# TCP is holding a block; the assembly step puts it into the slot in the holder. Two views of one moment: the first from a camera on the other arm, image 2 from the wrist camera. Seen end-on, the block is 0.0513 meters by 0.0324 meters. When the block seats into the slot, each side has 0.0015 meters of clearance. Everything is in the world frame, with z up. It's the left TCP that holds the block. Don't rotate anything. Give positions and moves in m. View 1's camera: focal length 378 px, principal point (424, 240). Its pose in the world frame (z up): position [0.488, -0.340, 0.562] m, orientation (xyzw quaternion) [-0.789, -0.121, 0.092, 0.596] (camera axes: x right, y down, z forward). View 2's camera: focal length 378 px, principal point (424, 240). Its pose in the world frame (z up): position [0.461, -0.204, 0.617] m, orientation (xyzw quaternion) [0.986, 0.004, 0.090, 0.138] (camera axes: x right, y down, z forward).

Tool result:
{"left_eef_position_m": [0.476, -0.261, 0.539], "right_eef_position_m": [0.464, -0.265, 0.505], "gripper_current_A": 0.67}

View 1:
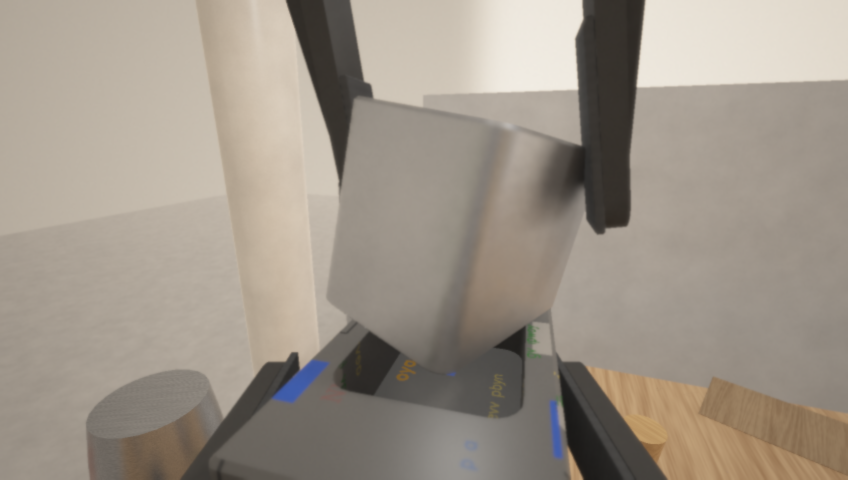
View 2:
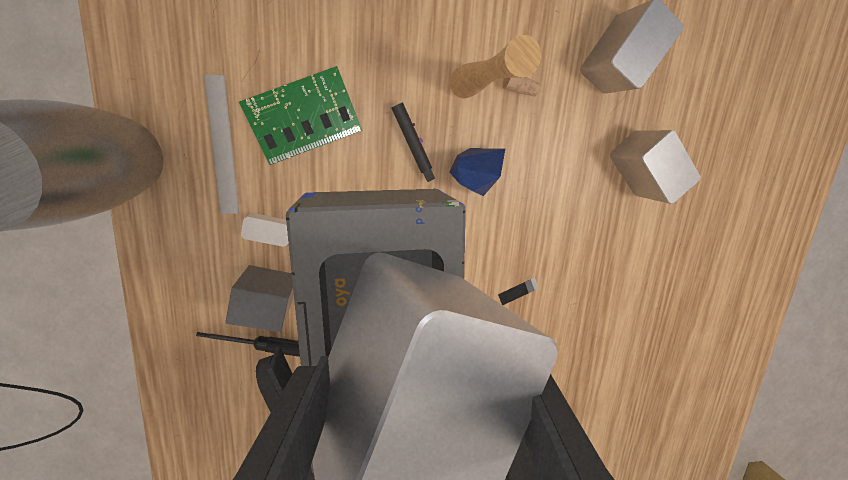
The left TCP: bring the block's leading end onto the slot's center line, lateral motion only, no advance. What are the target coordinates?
[0.475, -0.262, 0.539]
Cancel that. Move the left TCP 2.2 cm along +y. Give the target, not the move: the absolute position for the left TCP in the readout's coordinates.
[0.476, -0.239, 0.539]
